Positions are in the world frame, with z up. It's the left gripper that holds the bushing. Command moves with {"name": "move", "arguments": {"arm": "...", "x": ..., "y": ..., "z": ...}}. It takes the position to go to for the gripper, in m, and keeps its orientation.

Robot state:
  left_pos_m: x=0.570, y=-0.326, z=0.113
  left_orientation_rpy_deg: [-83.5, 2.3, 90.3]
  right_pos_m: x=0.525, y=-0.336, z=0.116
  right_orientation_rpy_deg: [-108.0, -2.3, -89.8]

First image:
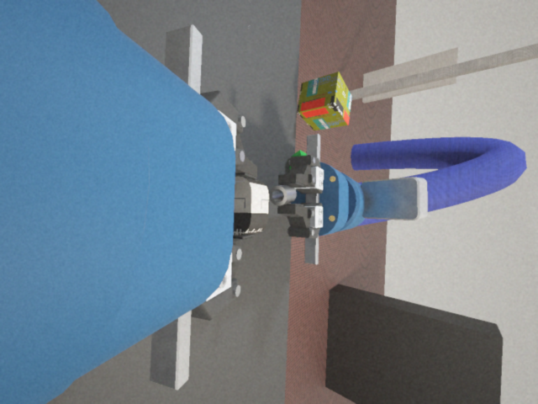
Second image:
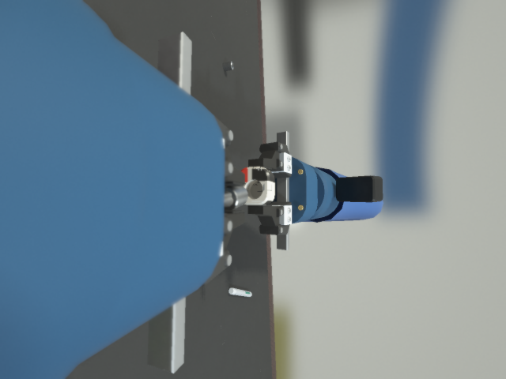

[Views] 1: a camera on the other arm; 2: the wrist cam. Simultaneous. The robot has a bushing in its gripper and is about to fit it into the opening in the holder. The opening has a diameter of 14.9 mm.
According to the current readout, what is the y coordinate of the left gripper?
-0.326 m
